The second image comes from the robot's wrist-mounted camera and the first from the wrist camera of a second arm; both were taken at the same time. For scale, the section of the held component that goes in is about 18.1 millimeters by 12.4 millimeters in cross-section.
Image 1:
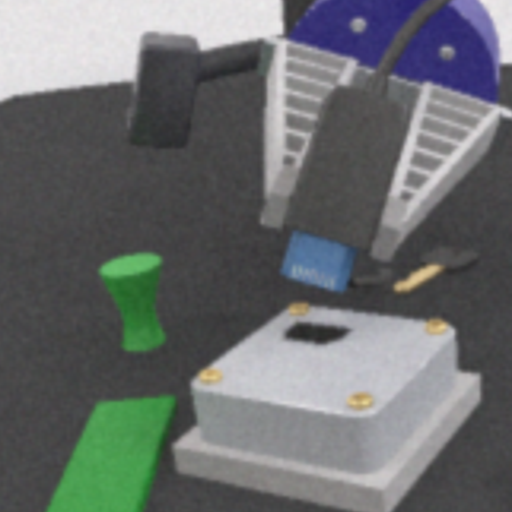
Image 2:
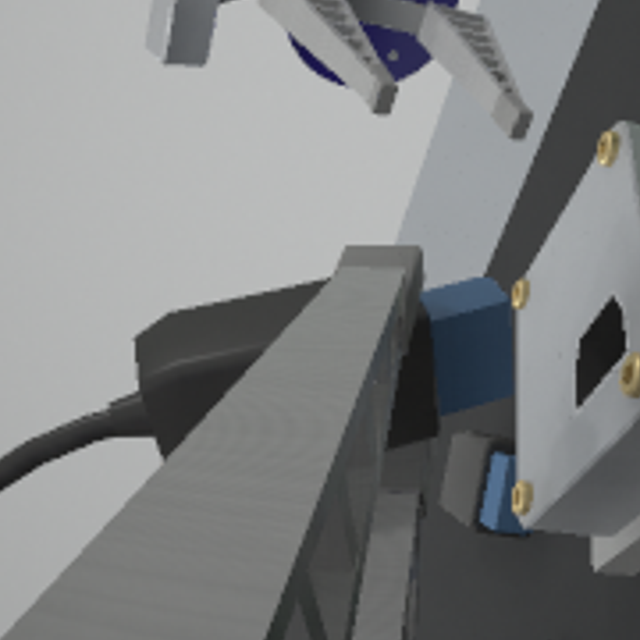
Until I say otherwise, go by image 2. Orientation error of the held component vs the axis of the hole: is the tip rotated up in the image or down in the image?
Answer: Up
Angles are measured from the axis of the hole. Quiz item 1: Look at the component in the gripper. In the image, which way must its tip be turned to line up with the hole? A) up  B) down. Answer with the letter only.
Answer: B
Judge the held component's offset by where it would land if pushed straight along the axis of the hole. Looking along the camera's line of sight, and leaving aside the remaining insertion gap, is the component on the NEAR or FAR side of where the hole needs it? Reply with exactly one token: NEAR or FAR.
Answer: FAR
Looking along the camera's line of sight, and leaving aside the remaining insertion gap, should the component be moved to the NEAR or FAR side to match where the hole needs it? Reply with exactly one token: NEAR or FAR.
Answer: NEAR
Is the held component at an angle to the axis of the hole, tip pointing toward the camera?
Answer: No
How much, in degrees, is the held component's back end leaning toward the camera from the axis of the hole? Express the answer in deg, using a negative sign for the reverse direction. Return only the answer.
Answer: 5
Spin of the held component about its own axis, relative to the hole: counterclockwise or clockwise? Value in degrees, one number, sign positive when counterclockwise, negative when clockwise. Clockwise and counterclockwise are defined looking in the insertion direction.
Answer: 24
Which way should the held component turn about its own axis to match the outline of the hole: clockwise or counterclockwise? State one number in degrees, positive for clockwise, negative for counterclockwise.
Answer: 24
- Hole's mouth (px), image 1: (314, 333)
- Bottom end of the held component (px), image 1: (312, 282)
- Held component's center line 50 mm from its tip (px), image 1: (368, 111)
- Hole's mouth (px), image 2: (598, 349)
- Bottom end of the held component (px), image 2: (497, 328)
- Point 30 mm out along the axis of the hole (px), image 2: (416, 312)
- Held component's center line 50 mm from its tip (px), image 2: (180, 406)
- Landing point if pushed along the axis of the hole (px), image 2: (593, 347)
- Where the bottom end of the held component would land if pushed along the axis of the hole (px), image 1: (317, 336)
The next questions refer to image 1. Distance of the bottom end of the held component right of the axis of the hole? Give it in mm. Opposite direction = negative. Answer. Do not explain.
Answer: 0.8
